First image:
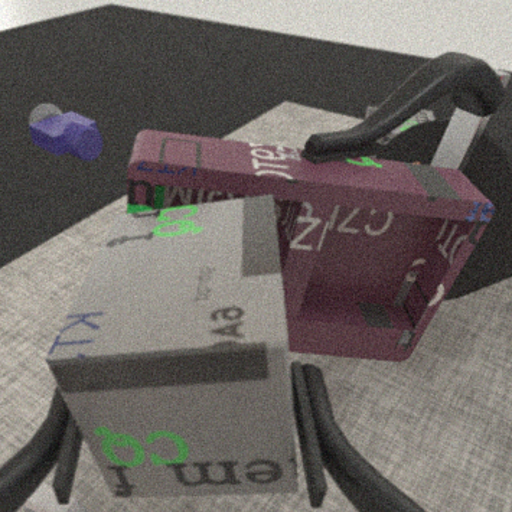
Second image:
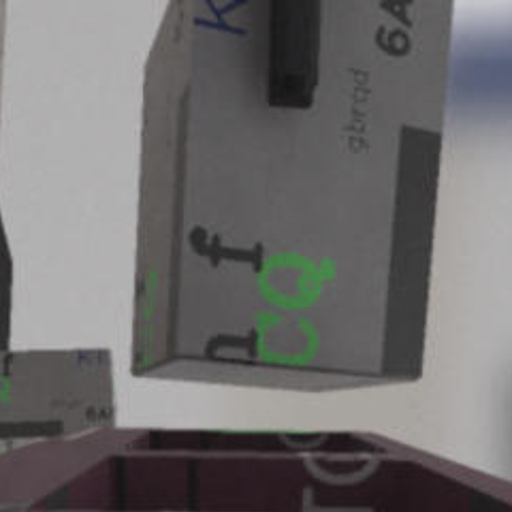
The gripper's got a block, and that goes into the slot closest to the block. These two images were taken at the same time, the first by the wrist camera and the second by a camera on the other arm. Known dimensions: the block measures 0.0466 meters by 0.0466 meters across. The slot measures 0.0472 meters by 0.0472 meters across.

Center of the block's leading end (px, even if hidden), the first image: (205, 272)
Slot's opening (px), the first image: (218, 257)
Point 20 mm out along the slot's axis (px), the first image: (219, 292)
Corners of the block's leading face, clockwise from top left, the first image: (120, 216), (270, 196), (280, 321), (154, 333)
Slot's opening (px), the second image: (252, 440)
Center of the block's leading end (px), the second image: (260, 379)
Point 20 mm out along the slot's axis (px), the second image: (255, 339)
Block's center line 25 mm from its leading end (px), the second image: (268, 254)
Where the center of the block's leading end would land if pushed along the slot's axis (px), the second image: (259, 438)
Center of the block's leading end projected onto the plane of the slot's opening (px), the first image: (205, 252)
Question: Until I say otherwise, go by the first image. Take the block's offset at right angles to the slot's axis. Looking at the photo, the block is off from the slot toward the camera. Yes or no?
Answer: Yes
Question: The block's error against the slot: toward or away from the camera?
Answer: Toward
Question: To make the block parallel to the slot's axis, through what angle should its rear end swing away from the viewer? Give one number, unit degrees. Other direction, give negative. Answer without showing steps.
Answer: 3.3
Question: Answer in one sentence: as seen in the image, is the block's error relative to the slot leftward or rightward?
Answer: Its error is leftward.
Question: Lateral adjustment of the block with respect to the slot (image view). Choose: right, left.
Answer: Right
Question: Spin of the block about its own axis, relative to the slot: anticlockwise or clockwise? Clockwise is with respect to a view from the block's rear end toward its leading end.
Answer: Anticlockwise
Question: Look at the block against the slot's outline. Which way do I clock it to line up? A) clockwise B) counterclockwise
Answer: A
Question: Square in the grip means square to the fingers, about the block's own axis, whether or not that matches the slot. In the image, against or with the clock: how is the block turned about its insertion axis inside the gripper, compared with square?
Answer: against the clock
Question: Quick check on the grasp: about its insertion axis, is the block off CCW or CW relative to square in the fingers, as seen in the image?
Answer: CCW
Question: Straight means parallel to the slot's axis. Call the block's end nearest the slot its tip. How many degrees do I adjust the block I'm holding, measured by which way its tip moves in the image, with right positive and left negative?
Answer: -4.2°
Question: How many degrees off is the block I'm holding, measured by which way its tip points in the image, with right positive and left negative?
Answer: 4.2°
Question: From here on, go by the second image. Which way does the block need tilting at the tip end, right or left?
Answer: Right
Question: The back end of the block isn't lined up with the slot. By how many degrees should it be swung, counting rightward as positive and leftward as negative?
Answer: -2.4°
